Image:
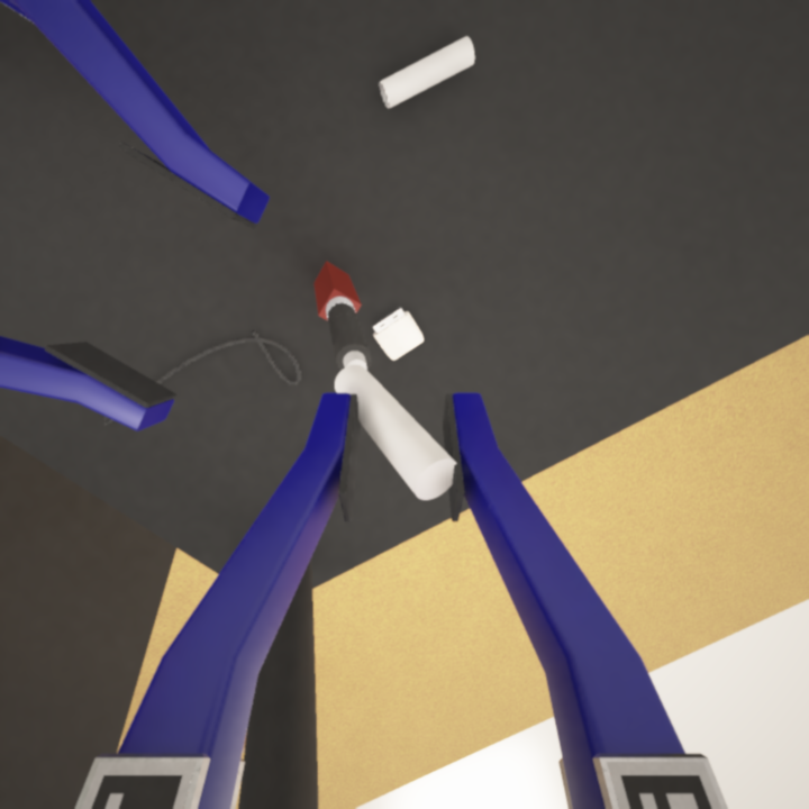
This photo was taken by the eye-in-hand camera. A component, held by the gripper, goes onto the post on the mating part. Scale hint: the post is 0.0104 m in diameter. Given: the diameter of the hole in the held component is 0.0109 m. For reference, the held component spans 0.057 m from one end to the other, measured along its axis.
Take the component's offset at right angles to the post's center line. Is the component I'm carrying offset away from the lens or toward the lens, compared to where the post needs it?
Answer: It's offset toward the lens.
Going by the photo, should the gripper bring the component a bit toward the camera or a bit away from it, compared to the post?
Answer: A bit away from the camera, 11.9 mm.
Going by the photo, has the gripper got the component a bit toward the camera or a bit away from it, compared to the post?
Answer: A bit toward the camera, 11.9 mm.
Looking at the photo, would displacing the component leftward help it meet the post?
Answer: No
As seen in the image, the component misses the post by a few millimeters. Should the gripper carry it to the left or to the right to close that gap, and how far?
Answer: To the right, 3.1 mm
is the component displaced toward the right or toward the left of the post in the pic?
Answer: toward the left
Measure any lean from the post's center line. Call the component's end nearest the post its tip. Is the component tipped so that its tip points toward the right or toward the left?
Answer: Its tip points toward the left.
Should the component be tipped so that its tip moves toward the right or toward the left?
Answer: Its tip should move toward the right.
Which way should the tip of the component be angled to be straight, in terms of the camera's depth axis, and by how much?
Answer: Away from the camera, 4°
